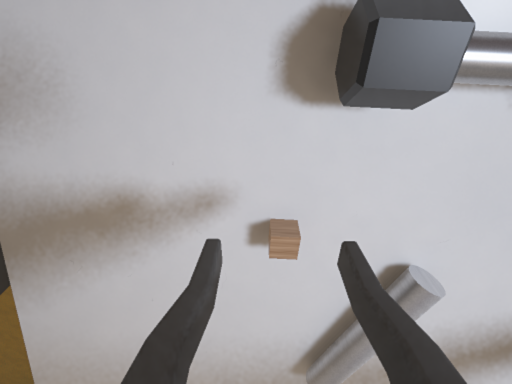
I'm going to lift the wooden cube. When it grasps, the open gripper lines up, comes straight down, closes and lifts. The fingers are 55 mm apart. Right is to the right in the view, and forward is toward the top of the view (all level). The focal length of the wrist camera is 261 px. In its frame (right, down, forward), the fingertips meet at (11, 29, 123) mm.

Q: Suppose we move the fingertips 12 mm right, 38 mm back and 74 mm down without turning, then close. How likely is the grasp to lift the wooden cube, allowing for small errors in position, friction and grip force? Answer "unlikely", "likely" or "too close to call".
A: too close to call
